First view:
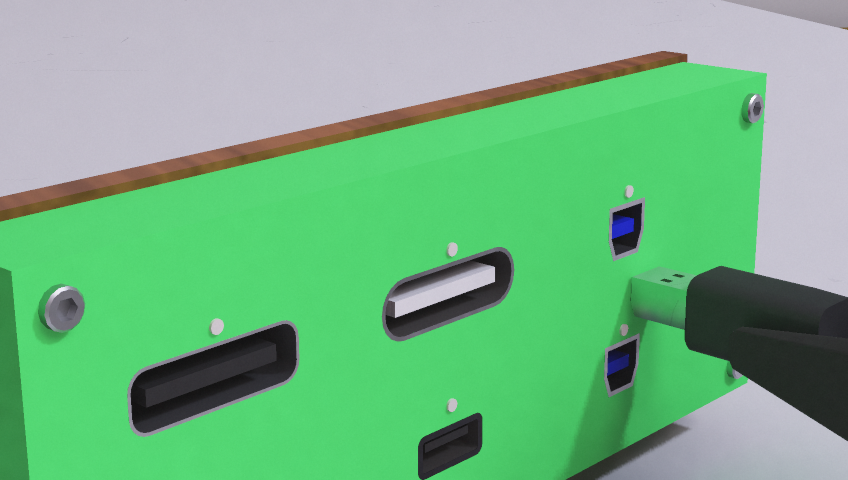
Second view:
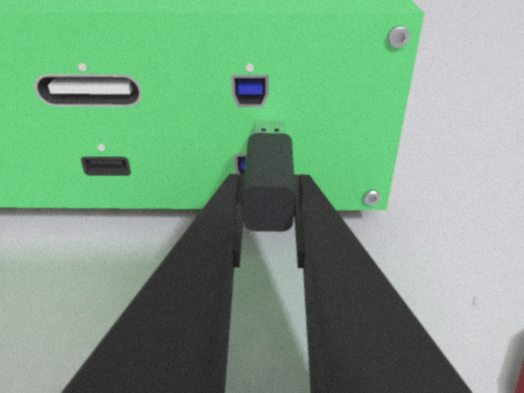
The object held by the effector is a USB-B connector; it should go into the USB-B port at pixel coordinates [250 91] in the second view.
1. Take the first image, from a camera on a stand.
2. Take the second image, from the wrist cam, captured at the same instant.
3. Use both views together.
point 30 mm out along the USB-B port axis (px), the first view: (788, 266)

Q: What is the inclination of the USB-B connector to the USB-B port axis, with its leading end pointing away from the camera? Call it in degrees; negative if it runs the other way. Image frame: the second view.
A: 0
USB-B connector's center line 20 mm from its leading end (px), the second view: (269, 170)
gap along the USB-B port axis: 0.2 mm
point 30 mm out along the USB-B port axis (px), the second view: (245, 148)
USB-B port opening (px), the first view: (626, 229)

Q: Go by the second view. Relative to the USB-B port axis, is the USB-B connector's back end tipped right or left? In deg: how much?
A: 1° left
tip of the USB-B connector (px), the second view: (270, 131)
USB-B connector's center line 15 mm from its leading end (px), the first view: (719, 311)
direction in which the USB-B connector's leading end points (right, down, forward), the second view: [0.03, -0.58, 0.81]
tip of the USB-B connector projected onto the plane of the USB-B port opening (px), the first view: (642, 291)
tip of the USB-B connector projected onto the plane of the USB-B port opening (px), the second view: (270, 131)
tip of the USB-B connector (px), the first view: (643, 291)

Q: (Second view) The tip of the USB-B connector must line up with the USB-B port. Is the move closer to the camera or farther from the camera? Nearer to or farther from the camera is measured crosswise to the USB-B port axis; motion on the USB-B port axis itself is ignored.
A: closer

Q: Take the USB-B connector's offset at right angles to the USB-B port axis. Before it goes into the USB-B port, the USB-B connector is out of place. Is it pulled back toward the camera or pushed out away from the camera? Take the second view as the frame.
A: Pushed out
